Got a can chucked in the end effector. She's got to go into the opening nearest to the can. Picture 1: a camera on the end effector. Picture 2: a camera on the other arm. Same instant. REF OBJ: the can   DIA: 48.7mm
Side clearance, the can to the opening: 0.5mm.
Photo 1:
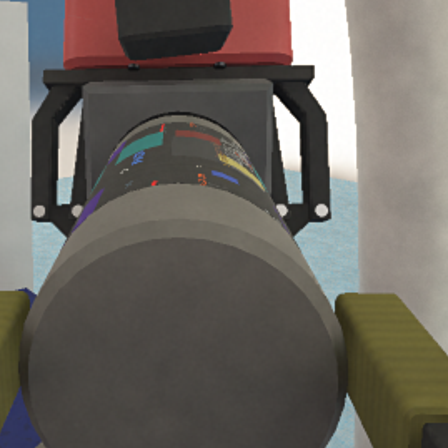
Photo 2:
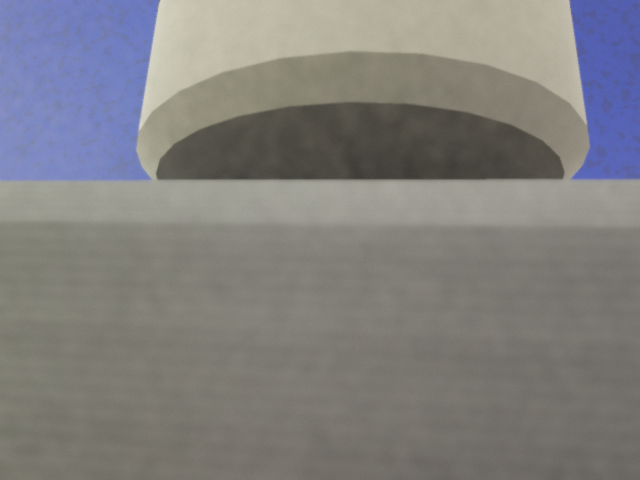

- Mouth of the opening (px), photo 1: (178, 184)
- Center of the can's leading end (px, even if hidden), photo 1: (178, 189)
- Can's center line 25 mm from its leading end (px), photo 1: (178, 213)
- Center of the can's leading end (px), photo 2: (349, 208)
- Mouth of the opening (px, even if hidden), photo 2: (348, 276)
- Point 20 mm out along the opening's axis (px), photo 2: (350, 129)
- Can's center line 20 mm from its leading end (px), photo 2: (351, 70)
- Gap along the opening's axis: 8.5 mm
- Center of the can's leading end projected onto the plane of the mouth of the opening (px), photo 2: (348, 275)
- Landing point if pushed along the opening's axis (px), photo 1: (178, 182)

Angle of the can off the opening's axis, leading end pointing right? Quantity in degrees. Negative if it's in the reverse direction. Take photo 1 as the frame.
0

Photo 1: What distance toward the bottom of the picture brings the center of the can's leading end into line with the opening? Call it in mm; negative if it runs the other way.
0.8

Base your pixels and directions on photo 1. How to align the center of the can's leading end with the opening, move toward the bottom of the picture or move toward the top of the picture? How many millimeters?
0.8 mm down

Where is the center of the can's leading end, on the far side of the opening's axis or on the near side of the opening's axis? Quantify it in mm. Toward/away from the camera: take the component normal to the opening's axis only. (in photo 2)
0.8 mm to the near side
